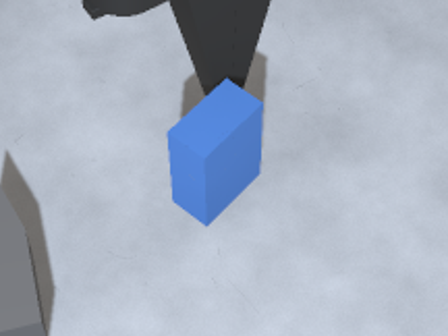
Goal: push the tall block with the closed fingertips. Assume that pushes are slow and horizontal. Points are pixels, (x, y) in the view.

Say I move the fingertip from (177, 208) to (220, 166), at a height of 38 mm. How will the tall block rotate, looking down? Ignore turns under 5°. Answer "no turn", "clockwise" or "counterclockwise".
counterclockwise
